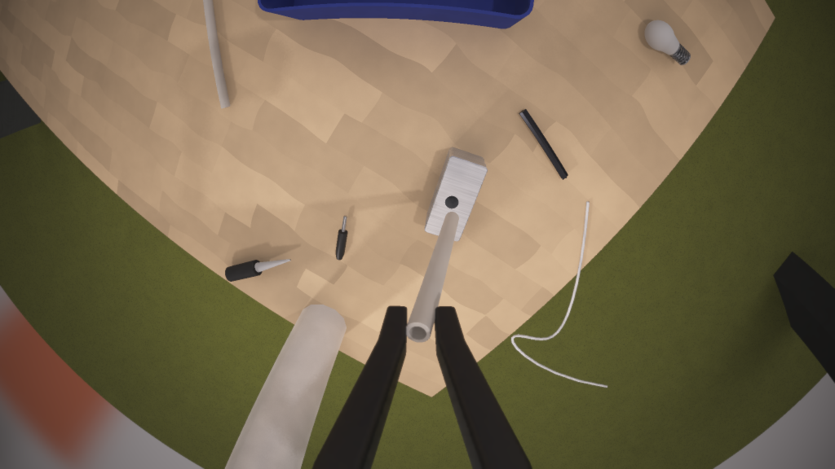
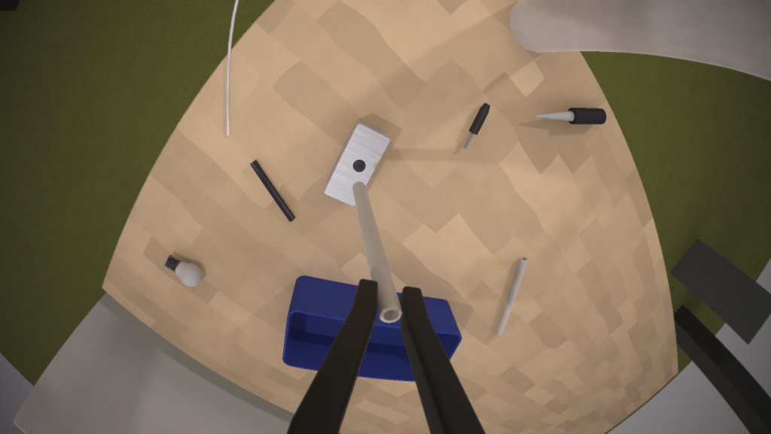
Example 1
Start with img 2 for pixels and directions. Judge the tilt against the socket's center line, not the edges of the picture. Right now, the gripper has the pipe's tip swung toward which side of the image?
Left

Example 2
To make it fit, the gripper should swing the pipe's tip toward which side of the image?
Right

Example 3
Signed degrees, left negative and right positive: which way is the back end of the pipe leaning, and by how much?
+5°

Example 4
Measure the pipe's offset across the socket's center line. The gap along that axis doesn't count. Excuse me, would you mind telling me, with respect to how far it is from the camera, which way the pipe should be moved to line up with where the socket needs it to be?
Nearer the camera

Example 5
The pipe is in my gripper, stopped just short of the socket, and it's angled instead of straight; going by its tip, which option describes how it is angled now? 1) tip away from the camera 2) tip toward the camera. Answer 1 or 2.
2

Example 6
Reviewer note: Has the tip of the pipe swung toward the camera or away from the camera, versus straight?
The tip has swung 6° toward the camera.
